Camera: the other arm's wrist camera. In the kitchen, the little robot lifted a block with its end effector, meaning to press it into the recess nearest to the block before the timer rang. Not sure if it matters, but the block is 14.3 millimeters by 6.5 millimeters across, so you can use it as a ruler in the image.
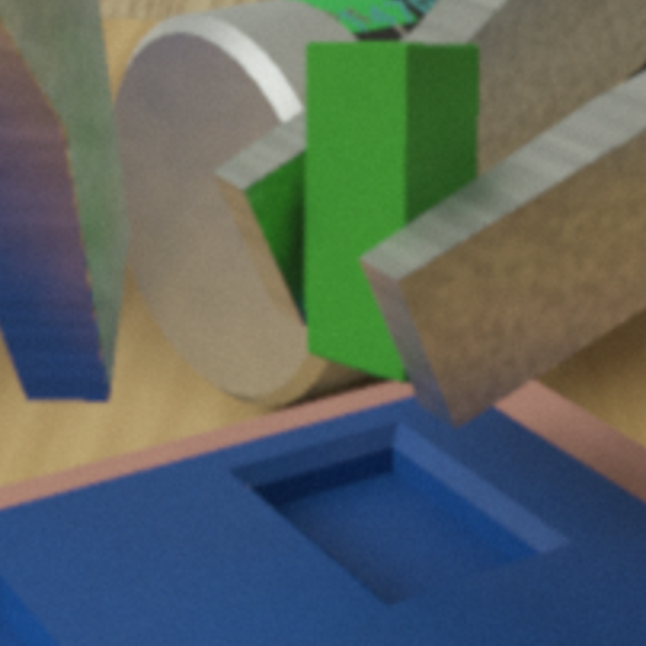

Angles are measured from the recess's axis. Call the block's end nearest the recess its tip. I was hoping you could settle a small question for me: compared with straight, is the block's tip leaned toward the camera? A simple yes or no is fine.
Yes
